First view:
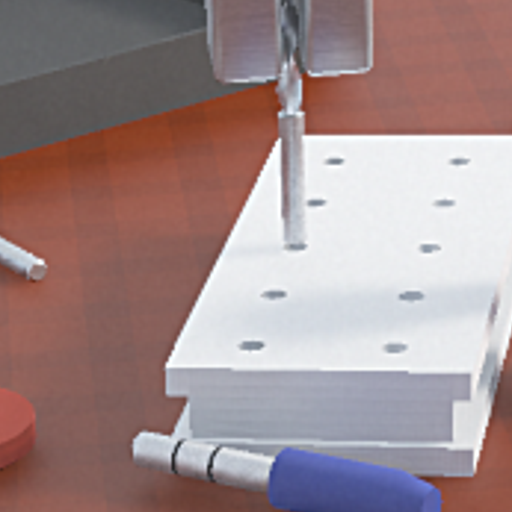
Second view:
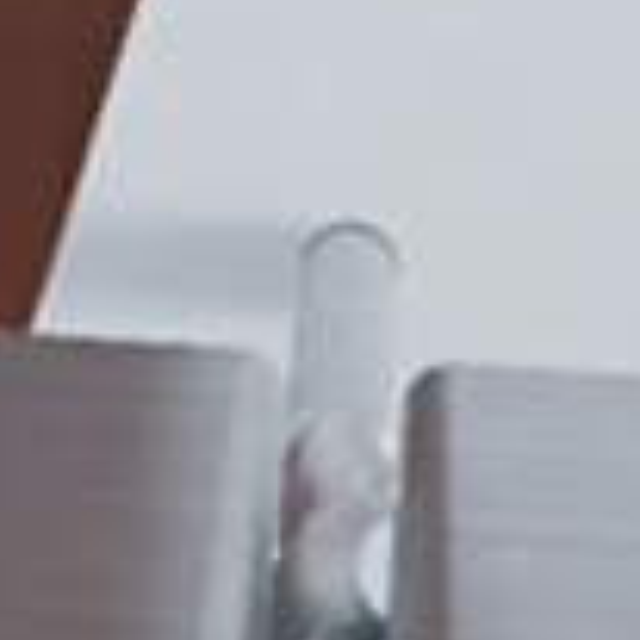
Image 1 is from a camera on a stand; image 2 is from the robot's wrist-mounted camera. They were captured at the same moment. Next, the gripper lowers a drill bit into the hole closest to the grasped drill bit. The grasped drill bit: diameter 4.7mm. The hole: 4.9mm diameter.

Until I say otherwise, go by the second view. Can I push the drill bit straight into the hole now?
Yes. It's lined up and straight, so guide it straight in.
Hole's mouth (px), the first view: (295, 247)
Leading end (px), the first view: (295, 241)
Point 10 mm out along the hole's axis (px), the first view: (293, 197)
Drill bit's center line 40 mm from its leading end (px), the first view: (287, 36)
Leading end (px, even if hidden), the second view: (349, 275)
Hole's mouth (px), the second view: (348, 270)
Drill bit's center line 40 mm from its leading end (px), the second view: (328, 605)
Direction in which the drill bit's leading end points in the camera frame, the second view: [0.02, -0.19, 0.98]
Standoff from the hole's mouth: 1.0 mm
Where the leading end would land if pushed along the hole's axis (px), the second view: (349, 269)
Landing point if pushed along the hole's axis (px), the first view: (295, 247)
